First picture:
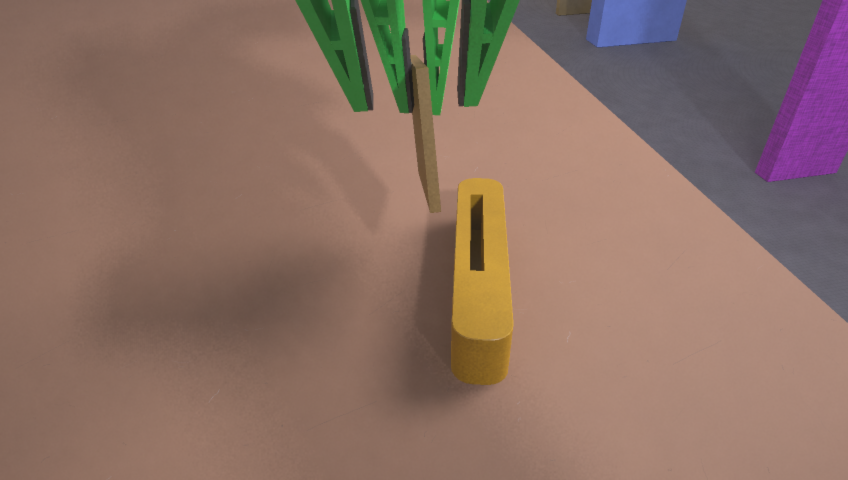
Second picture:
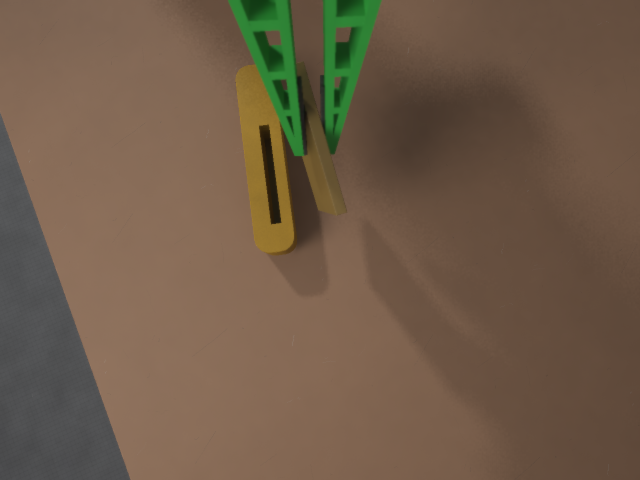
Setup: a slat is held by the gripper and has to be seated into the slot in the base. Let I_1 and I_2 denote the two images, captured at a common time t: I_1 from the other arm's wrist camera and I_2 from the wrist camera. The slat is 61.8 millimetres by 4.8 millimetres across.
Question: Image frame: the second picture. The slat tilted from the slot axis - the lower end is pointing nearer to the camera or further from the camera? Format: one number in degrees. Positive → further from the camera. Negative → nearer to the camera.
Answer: 14
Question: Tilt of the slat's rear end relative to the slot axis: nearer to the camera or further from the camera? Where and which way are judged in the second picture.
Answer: Nearer
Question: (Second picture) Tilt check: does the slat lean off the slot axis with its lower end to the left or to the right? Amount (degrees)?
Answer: Left, 4°
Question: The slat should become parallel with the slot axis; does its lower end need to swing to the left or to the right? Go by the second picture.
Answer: Right
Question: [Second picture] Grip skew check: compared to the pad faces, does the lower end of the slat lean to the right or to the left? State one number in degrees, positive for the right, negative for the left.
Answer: -8
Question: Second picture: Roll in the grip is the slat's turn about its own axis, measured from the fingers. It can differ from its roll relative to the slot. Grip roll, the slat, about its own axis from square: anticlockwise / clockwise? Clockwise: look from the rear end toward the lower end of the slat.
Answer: Anticlockwise
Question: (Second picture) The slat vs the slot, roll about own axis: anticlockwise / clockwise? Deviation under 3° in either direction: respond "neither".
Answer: Anticlockwise
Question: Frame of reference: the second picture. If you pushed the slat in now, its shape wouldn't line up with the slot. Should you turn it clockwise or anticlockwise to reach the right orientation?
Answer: Turn it clockwise.
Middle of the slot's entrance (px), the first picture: (476, 229)
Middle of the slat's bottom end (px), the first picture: (428, 190)
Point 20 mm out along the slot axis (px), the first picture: (478, 195)
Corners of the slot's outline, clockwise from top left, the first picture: (470, 194), (482, 194), (484, 271), (469, 270)
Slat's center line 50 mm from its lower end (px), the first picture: (417, 82)
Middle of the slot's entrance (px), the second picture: (269, 173)
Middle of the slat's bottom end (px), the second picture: (306, 156)
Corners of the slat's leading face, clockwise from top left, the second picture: (285, 102), (294, 100), (326, 207), (318, 210)
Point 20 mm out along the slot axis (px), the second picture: (265, 163)
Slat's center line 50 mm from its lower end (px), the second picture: (317, 143)
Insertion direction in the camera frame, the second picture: [-0.01, 0.10, 0.99]
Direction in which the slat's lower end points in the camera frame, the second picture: [-0.13, -0.12, 0.98]
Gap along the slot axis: 2.21 cm
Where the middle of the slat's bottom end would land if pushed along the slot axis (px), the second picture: (307, 168)
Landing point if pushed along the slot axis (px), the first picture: (429, 228)
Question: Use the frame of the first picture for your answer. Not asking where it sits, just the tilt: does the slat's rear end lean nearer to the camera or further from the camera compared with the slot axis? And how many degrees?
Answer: Further, 14°
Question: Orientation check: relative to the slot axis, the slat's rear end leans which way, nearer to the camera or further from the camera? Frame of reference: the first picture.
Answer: Further
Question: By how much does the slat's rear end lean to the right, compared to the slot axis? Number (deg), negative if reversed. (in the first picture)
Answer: -5
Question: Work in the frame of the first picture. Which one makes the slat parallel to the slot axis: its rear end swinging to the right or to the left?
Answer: Right
